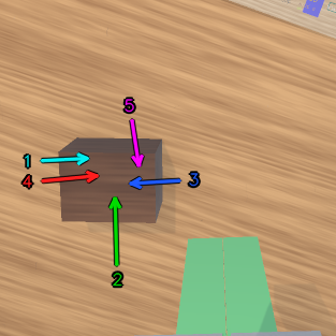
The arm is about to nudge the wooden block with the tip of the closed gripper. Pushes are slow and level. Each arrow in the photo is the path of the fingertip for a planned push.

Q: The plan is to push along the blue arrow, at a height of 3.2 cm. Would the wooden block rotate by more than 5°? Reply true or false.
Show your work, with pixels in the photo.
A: The push goes from (179, 180) to (131, 183).
In the photo, it goes mostly left.
The center of mass is at (114, 178). Projected to the push's height, it's at (109, 184).
The push's line passes through the center of mass.
Pushing left, through the center of mass, slides it with almost no turn.
Answer: false
